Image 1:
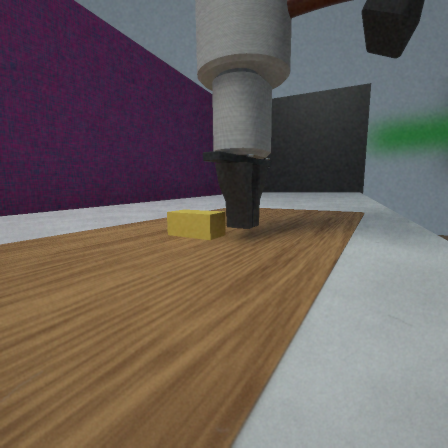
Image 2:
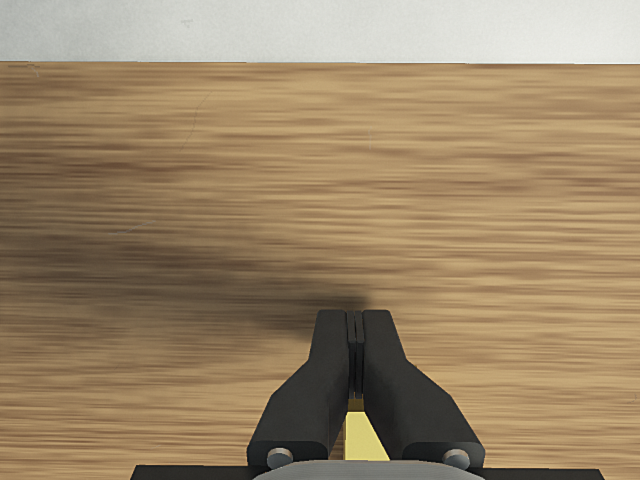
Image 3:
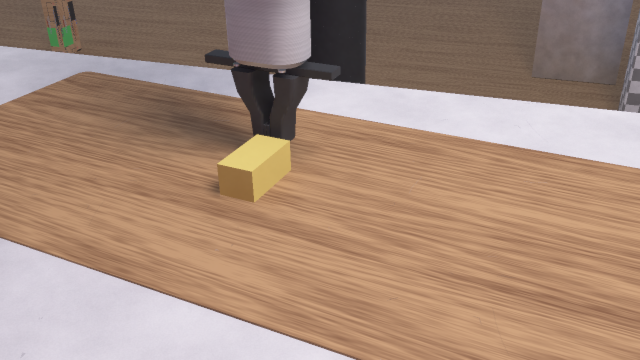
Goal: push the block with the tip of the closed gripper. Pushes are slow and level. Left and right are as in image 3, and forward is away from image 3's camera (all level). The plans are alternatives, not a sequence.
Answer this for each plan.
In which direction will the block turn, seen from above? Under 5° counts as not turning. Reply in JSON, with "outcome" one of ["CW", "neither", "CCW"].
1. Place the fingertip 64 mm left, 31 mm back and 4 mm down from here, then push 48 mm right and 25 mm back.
{"outcome": "CCW"}
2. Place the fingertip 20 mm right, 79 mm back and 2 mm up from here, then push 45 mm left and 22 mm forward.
{"outcome": "CW"}
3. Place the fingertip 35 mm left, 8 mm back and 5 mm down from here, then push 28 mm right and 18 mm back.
{"outcome": "CW"}
